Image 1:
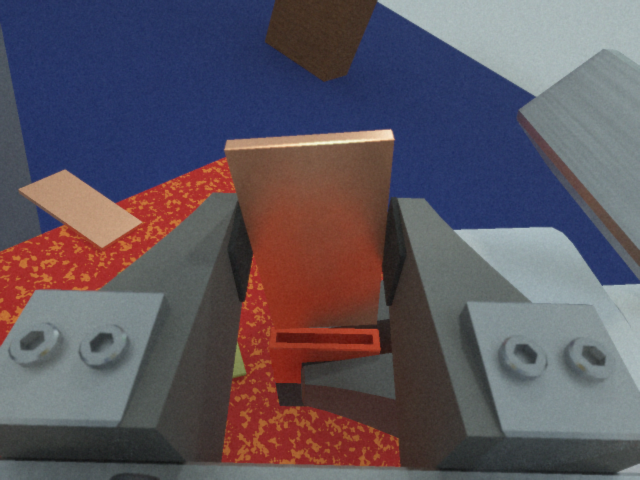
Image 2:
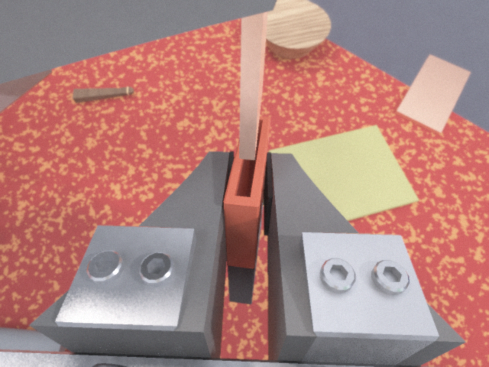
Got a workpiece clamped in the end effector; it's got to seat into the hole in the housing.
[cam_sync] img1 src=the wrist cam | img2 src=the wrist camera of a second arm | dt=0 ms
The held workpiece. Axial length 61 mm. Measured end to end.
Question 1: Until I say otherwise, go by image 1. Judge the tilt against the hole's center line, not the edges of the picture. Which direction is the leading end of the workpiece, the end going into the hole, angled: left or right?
right
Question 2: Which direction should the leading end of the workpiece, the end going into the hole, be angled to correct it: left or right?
left
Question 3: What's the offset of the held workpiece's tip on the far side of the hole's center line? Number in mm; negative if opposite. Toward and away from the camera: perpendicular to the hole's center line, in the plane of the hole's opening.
0.1
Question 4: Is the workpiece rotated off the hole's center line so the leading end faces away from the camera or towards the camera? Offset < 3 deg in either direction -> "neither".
neither
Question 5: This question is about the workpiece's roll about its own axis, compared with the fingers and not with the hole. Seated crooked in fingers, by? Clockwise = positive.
-2°
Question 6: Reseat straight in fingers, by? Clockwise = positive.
+2°
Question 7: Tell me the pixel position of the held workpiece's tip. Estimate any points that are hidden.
(325, 322)
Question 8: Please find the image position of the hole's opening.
(324, 338)
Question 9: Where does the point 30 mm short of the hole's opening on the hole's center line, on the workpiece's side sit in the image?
(326, 279)
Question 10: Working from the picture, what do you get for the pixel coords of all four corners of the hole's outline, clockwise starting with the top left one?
(276, 332), (372, 334), (373, 344), (275, 342)
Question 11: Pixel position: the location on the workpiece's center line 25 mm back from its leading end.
(320, 269)
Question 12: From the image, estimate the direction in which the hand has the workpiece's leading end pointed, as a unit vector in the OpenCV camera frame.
[0.06, 0.67, 0.74]
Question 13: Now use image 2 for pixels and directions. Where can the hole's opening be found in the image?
(250, 152)
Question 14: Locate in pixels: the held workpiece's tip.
(252, 121)
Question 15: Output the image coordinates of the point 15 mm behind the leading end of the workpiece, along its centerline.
(255, 50)
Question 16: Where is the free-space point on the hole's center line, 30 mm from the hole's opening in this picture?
(255, 17)
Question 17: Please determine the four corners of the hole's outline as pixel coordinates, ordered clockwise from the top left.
(251, 118), (263, 119), (250, 197), (234, 195)
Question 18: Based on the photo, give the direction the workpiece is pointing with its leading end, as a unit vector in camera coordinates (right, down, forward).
[-0.03, 0.75, 0.66]
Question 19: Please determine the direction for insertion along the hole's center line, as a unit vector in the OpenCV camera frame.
[-0.01, 0.71, 0.71]
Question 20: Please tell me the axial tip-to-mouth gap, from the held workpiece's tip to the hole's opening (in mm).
9.0
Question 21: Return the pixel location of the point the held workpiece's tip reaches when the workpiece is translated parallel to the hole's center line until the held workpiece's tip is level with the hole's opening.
(251, 152)
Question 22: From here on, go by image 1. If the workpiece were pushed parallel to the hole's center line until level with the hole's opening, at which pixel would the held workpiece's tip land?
(325, 337)
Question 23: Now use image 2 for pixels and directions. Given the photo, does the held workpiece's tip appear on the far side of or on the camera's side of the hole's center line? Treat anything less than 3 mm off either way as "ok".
ok
